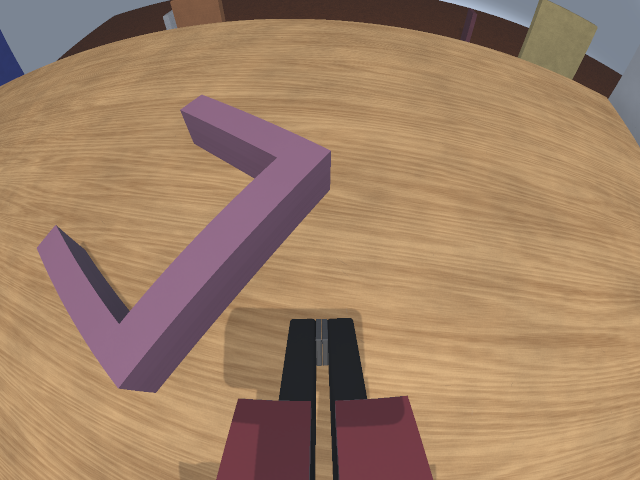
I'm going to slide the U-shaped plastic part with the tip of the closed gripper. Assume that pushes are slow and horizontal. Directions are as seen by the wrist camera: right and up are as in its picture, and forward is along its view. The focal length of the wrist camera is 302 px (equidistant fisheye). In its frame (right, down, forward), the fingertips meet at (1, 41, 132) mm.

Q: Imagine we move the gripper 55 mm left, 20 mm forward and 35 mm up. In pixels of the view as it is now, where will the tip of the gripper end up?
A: (216, 252)

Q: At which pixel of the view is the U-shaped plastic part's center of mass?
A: (186, 230)

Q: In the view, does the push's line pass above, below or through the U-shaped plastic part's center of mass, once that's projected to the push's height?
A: Through it

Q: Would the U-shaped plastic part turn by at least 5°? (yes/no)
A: no
